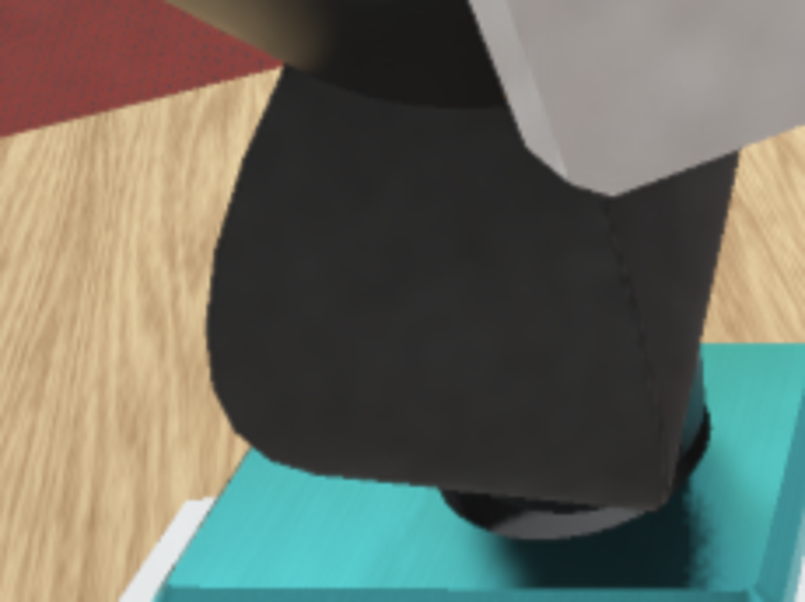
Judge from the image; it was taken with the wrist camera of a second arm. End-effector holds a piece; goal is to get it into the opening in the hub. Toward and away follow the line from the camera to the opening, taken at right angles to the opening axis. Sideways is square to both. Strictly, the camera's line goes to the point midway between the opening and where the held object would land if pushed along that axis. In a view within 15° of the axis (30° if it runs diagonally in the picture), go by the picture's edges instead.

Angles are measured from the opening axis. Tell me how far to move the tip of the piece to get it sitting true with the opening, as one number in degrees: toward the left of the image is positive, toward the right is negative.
-2°
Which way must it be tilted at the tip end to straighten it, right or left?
right
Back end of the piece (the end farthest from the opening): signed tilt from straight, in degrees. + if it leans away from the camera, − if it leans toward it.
-21°
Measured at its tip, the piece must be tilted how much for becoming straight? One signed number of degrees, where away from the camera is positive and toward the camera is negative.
-21°
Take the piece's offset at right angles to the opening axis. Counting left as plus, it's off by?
-1 mm
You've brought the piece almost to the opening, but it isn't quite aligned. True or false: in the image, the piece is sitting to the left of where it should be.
False
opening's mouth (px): (575, 443)
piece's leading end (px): (576, 406)
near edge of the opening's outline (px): (596, 531)
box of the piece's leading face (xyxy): [451, 307, 698, 513]
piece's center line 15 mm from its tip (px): (556, 299)
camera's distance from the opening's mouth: 14.1 cm
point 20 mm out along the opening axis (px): (525, 239)
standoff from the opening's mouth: 0.004 m
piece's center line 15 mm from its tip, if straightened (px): (539, 251)
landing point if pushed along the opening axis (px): (584, 440)
